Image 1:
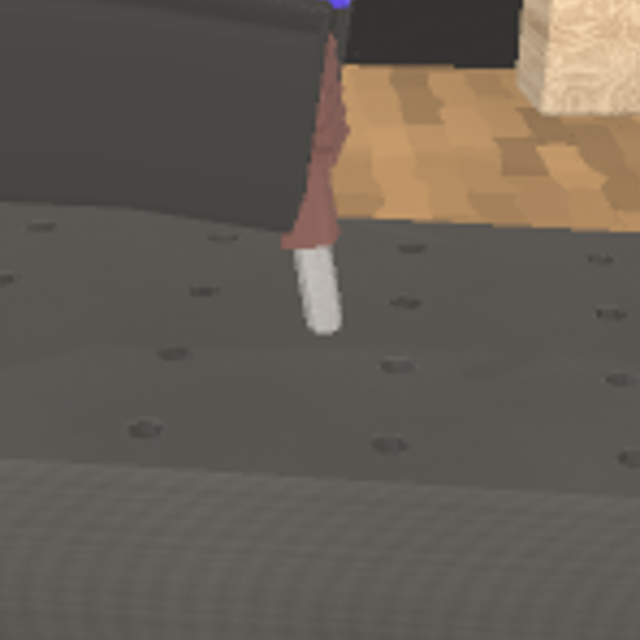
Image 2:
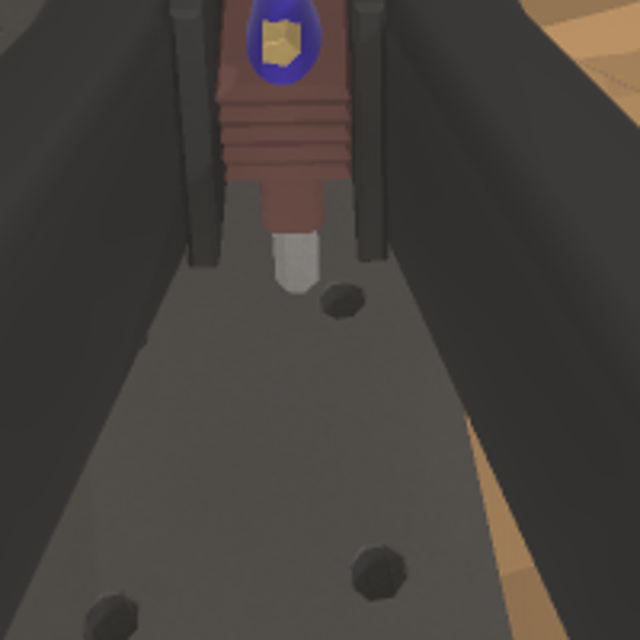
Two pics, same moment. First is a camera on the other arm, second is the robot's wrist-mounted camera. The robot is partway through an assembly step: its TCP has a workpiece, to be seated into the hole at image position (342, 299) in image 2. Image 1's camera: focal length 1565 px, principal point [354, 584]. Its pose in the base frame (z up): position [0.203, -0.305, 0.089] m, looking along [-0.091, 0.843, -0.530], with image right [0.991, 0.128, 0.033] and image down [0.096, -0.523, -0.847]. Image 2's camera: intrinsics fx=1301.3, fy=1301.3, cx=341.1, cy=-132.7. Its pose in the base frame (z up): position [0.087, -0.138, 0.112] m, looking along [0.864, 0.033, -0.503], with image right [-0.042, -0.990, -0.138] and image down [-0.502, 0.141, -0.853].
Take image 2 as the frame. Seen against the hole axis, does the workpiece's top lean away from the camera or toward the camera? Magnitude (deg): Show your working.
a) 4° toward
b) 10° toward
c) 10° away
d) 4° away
If it were straight, the workpiece would be seen about 43° from end-on
It's seen about 33° from end-on
Its top leans 43 - 33 = 10° toward the camera, so its lower end points away from the camera
Answer: b
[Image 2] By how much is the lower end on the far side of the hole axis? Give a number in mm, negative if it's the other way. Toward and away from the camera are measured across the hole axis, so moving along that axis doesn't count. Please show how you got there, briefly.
Image 2: lower end at [297, 276], hole at [342, 299]
Image 1: lower end at [325, 326], hole at [389, 443]
Let g be the gap along the axis, d the offset away from image 2's camera, and s the offset to the right in image 2
s ≈ -4.0 mm
In image 2 it looks 3.0 mm out along the axis: 0.67 g + 0.75 d + 0.01 s = 3.0
In image 1 it looks -8.6 mm across the axis (right is positive): 1.0 d + 0.05 s = -8.6
Solving: g = 13.9 mm, d = -8.4 mm
Answer: -8.4
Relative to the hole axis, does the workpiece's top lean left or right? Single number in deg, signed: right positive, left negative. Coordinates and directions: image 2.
5
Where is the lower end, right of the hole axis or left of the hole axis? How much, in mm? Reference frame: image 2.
4.0 mm left
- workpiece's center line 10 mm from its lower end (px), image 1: [313, 253]
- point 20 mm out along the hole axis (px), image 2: [315, 165]
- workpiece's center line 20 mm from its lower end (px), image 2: [290, 149]
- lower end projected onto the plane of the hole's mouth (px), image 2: [318, 369]
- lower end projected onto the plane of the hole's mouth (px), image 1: [323, 427]
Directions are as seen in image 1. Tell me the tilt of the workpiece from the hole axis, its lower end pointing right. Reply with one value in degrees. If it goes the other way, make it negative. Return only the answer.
10
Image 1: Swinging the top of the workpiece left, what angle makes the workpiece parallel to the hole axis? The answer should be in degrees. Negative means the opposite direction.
-10
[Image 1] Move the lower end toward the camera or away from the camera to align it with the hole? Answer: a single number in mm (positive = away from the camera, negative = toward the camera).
-3.9
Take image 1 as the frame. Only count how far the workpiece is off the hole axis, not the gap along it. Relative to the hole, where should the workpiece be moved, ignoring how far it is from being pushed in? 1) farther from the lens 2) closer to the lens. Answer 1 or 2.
2
